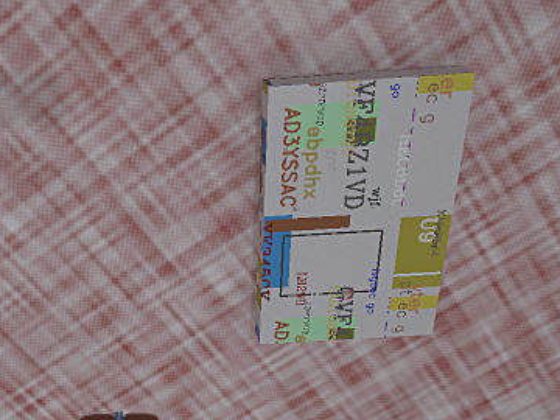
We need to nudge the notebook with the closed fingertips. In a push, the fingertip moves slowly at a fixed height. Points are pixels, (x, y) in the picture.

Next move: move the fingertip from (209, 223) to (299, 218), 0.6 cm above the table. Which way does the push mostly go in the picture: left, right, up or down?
right

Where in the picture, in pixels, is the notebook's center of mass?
(353, 215)

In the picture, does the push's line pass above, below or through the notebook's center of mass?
Through it

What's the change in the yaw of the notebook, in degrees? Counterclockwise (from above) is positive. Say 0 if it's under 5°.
0
